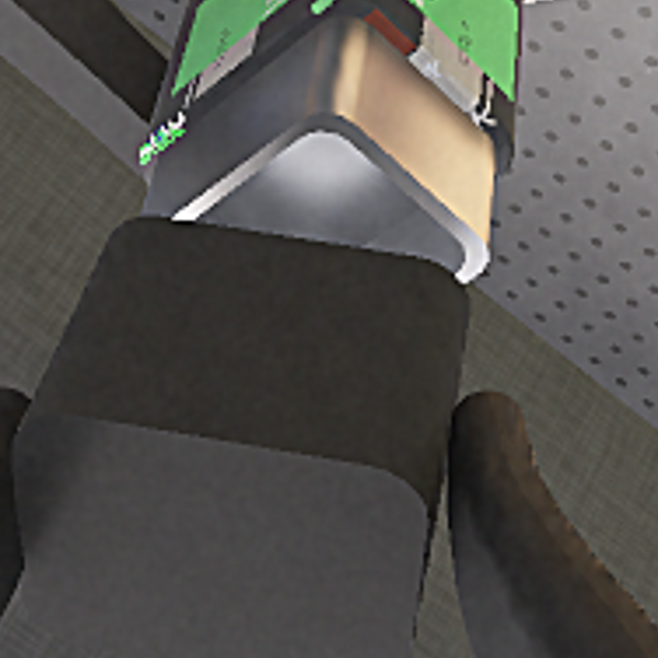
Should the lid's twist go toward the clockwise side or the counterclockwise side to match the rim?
counterclockwise

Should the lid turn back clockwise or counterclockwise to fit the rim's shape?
counterclockwise

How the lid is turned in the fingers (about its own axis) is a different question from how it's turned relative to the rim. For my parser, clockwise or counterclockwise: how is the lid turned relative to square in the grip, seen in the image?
clockwise

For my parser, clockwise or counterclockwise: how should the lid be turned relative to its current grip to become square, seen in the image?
counterclockwise

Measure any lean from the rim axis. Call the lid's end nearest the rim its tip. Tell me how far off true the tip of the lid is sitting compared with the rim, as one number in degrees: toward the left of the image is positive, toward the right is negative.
-4°

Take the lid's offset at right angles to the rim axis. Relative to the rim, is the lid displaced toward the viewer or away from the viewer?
Away from the viewer

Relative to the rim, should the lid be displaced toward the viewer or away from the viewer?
Toward the viewer

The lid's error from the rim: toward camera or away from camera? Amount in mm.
Away from camera, 2.2 mm.

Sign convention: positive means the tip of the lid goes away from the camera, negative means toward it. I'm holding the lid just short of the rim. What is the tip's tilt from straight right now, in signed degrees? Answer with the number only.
3

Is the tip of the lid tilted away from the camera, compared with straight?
Yes
